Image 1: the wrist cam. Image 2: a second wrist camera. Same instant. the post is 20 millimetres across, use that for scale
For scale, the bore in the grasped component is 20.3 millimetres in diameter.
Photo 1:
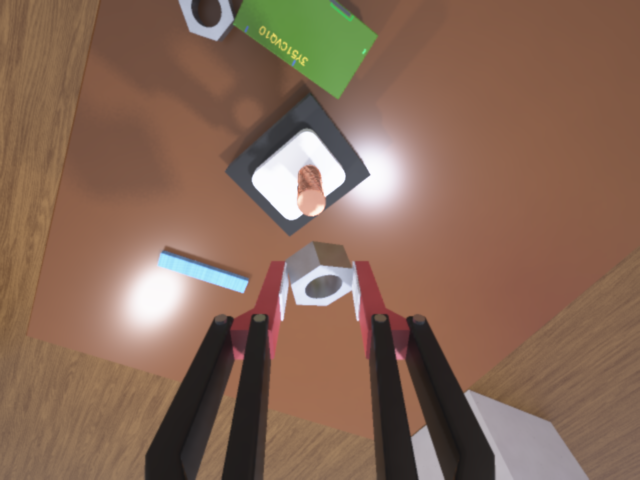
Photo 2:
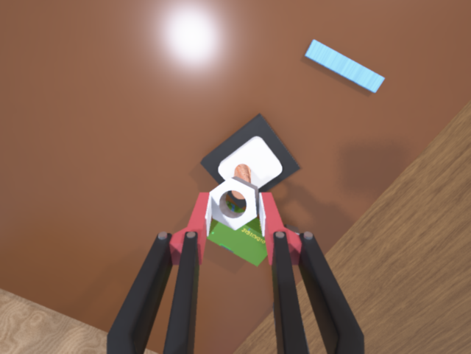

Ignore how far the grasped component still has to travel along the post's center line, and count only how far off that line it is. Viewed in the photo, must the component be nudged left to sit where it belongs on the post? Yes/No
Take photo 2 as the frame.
No
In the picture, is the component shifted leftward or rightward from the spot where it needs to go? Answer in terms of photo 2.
It's shifted leftward.
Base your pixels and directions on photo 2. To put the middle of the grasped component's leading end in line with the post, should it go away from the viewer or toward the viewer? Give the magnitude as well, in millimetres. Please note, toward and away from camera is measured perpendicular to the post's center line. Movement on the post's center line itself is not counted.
away, 15.1 mm
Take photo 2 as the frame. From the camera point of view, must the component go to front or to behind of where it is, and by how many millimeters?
To behind, 15.1 mm
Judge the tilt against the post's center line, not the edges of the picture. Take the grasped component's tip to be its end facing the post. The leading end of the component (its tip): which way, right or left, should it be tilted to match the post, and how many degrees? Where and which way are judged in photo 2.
Left, 13°
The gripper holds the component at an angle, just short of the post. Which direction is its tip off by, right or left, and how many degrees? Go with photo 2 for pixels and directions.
Right, 13 degrees
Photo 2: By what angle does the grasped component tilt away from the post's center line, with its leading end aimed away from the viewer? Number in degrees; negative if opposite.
16
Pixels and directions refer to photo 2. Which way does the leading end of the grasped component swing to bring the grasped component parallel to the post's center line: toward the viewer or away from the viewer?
toward
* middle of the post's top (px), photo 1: (311, 203)
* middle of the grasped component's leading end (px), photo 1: (316, 262)
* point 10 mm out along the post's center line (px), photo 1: (311, 209)
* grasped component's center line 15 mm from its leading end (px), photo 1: (322, 284)
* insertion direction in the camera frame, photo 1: [-0.05, -0.49, 0.87]
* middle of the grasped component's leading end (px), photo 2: (238, 199)
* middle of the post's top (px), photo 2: (241, 190)
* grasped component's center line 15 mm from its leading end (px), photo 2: (233, 203)
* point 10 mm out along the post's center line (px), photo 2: (241, 195)
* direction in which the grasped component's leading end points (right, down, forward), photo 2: [0.25, -0.09, 0.97]
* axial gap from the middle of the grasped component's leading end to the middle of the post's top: 48.5 mm
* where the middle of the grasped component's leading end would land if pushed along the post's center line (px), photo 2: (240, 176)
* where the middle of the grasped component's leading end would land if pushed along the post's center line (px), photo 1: (313, 223)
